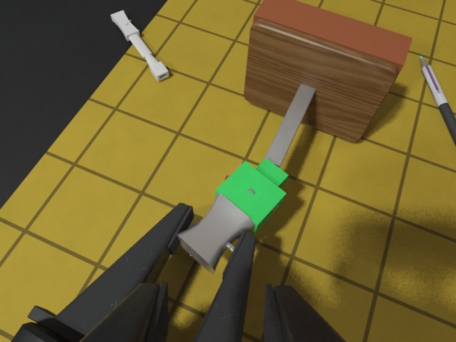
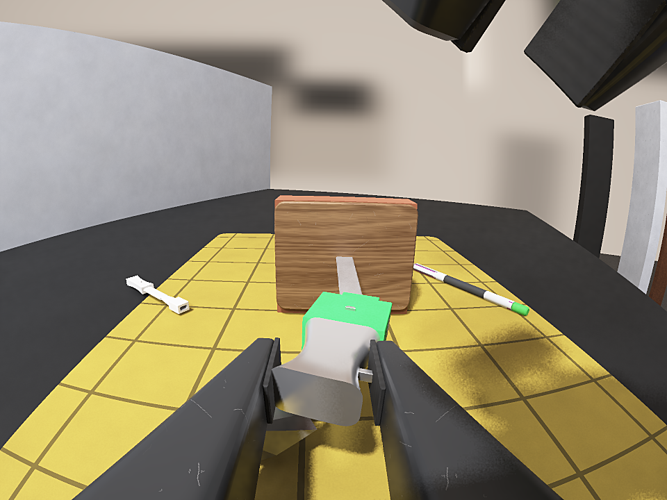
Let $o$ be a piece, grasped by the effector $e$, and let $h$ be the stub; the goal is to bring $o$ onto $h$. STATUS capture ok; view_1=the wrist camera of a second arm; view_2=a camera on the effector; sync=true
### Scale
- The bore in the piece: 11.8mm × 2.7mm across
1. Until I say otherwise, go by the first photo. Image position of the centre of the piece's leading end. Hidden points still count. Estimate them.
(276, 169)
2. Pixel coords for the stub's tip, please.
(271, 163)
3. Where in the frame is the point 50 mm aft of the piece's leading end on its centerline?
(218, 229)
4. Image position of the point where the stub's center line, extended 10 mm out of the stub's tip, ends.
(265, 177)
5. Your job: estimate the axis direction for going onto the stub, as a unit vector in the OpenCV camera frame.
[0.42, -0.79, 0.45]
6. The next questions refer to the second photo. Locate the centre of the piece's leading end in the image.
(360, 302)
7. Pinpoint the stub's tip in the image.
(351, 300)
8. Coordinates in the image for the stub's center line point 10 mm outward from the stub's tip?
(353, 309)
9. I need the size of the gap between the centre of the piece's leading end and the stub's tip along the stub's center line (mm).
2.5 mm
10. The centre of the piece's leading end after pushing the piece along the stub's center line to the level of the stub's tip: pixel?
(360, 299)
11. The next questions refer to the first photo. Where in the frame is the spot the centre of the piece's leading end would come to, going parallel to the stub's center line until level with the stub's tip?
(277, 165)
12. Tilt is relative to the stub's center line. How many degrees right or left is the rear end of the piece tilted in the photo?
17° left.
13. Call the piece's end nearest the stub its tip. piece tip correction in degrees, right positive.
-17
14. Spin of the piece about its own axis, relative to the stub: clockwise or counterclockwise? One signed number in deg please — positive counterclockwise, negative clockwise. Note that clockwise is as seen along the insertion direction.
-2
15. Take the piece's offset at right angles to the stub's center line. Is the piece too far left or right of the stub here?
right
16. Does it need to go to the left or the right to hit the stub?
left
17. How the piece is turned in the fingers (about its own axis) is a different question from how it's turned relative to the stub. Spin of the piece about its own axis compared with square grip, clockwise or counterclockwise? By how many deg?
clockwise, 2°
